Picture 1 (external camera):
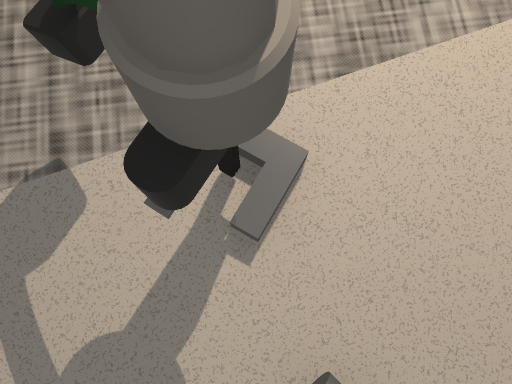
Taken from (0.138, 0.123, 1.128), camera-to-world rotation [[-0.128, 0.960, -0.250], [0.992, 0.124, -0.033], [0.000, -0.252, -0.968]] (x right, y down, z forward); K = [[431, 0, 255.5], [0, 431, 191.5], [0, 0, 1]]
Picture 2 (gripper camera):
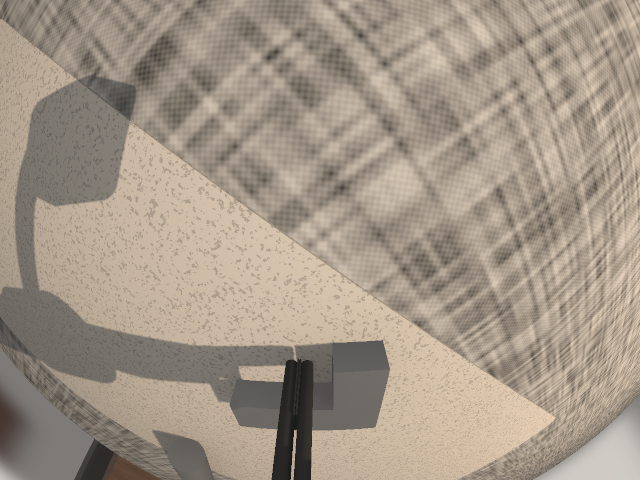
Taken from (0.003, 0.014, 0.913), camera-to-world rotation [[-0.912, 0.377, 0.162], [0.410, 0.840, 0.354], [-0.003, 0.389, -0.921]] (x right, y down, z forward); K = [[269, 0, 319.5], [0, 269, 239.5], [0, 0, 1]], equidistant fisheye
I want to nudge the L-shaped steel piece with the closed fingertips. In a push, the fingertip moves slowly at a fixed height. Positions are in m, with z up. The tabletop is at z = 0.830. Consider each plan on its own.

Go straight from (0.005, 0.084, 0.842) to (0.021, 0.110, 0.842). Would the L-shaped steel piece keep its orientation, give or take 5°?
No.

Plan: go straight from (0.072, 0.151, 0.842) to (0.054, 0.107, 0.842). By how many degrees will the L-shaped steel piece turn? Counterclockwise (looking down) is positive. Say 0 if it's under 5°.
-22

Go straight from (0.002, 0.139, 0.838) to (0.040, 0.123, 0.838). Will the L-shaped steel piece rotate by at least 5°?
No.

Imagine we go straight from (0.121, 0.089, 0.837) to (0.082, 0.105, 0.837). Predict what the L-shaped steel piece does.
It slides along with almost no turn.

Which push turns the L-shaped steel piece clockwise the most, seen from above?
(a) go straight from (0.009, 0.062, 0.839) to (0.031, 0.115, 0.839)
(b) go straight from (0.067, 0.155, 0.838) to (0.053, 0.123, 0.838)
(a)

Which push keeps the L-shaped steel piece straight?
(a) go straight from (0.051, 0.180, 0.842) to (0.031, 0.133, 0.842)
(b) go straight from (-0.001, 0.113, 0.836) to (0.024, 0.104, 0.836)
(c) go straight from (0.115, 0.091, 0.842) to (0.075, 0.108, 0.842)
(c)
